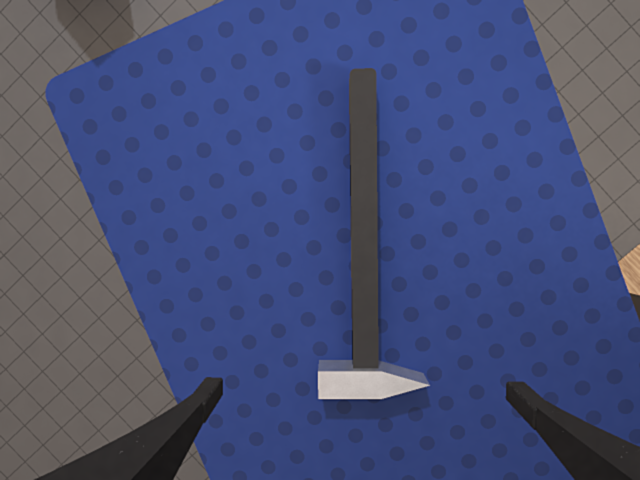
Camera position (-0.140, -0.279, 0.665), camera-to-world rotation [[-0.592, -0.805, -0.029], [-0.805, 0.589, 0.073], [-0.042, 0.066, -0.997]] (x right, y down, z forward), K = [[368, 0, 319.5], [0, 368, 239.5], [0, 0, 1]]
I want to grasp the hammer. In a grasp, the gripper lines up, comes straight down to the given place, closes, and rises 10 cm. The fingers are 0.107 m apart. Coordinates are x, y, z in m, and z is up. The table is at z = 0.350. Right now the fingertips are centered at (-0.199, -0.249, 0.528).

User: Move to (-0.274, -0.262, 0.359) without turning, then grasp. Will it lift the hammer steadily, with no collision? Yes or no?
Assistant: Yes

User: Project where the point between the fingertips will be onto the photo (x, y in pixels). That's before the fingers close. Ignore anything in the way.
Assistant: (413, 356)

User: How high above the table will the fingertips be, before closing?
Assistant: 0.009 m
